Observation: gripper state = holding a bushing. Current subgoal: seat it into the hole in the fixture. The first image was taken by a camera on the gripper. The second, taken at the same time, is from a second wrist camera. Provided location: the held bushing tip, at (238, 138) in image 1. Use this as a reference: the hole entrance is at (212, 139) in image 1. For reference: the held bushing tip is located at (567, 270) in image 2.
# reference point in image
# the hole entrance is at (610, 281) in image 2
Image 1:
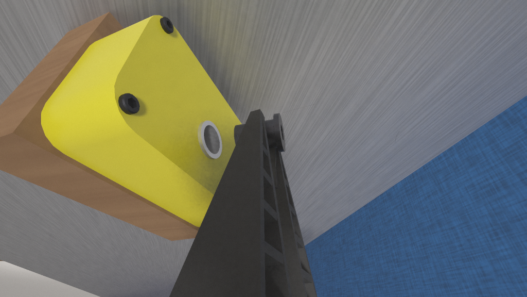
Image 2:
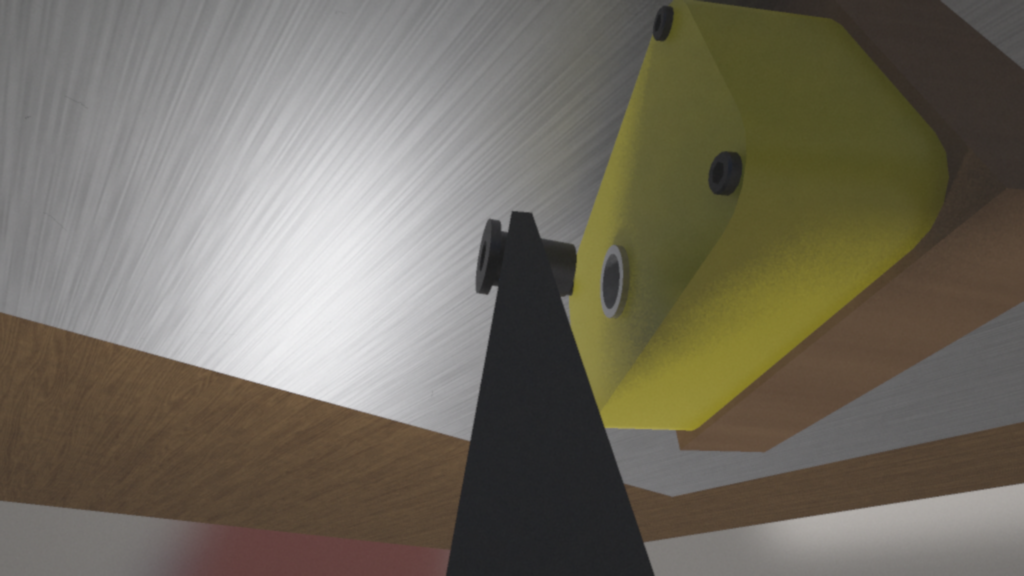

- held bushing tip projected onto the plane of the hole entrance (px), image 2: (614, 273)
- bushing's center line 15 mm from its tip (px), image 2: (496, 258)
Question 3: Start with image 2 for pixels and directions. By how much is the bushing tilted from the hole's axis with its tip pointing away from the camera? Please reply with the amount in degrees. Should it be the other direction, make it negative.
6
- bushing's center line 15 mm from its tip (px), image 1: (275, 133)
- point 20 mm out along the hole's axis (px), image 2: (518, 275)
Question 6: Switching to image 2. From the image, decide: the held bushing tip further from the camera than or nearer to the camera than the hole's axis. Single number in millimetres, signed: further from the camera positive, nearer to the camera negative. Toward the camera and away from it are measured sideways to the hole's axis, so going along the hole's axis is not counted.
-2.5
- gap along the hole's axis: 10.2 mm
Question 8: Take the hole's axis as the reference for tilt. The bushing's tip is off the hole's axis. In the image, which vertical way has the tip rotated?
Down
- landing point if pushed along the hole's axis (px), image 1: (216, 144)
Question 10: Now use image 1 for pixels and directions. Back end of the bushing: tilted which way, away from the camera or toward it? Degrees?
Away from the camera, 6°
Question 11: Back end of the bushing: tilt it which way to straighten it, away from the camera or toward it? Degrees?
Toward the camera, 6°
